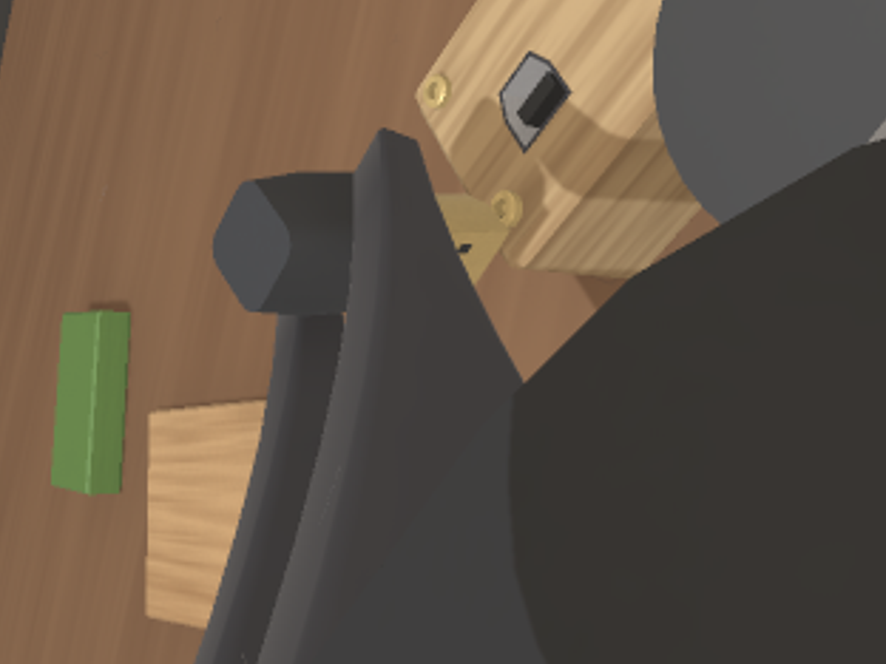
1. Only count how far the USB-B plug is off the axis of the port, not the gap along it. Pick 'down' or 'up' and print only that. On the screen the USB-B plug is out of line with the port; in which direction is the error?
down
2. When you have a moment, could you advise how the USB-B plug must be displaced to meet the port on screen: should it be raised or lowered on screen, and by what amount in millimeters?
Raised, 15.9 mm
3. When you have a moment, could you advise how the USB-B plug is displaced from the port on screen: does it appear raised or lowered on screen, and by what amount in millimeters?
Lowered, 15.9 mm
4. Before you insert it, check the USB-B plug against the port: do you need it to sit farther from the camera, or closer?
Farther
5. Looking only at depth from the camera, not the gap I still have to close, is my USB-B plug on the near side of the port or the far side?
It's on the near side.
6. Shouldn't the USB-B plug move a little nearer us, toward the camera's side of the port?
No
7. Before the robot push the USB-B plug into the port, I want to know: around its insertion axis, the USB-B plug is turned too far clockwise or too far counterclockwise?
Too far counterclockwise
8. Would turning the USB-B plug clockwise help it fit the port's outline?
Yes.
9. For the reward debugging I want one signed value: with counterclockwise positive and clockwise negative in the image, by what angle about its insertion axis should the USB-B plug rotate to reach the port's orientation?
-5°
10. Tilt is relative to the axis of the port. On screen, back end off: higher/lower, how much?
Lower, 5°
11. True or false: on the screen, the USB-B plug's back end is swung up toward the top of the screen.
False
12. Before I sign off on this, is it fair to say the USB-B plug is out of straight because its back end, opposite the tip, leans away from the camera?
No
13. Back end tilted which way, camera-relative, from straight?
Toward the camera.
